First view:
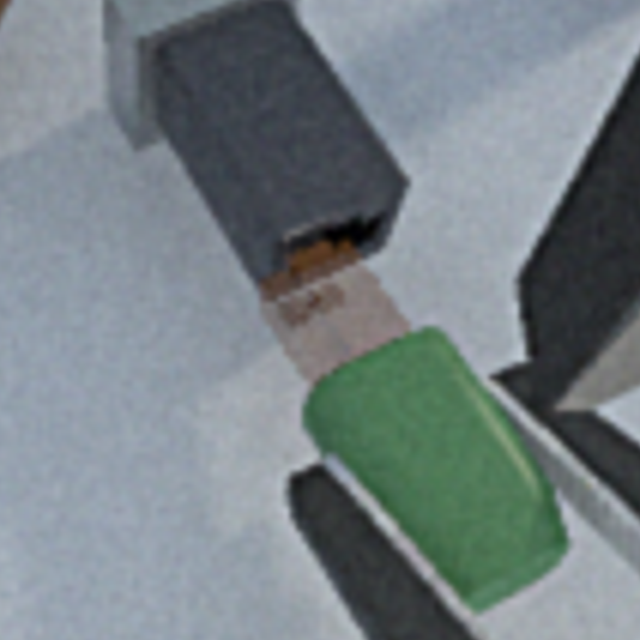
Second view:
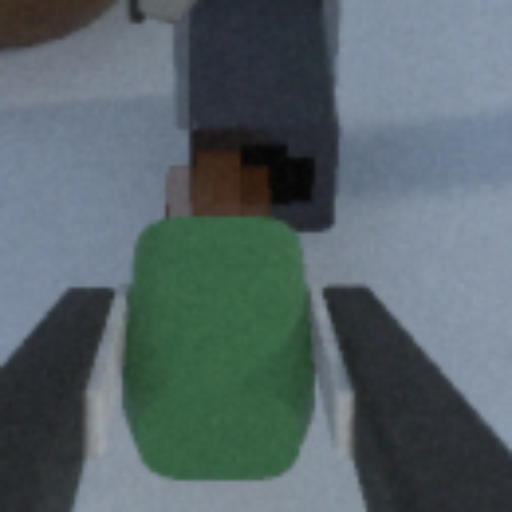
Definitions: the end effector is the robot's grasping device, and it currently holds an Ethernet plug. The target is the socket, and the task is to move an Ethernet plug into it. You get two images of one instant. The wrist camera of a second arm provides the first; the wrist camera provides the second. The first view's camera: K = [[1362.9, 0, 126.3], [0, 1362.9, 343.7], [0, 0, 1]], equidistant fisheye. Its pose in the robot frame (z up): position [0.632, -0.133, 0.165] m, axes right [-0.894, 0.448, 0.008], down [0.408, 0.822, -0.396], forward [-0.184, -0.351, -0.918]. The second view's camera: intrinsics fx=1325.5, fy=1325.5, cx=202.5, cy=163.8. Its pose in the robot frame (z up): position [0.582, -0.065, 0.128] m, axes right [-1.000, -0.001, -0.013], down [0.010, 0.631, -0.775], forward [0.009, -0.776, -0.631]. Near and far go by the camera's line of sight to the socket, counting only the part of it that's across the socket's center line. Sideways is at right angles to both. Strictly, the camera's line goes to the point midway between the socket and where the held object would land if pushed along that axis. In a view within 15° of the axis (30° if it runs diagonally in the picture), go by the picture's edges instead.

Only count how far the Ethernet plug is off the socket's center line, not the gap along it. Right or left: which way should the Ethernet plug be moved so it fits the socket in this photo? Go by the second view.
right
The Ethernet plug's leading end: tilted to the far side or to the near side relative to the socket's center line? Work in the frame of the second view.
far side
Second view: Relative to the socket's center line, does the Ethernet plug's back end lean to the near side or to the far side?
near side
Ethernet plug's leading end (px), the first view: (303, 275)
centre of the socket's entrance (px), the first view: (336, 245)
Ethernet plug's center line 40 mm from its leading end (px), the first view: (494, 561)
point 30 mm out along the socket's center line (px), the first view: (471, 465)
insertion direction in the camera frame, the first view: [-0.45, -0.82, 0.35]
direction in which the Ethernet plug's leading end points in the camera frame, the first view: [-0.44, -0.75, 0.49]
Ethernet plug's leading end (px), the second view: (218, 190)
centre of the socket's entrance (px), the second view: (263, 181)
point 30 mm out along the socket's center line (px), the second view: (273, 369)
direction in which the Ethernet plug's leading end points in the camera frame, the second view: [0.01, -0.51, 0.86]
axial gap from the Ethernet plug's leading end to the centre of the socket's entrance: 1.5 mm
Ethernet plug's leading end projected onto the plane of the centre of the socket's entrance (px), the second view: (218, 182)
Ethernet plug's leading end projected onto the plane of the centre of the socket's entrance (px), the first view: (296, 264)
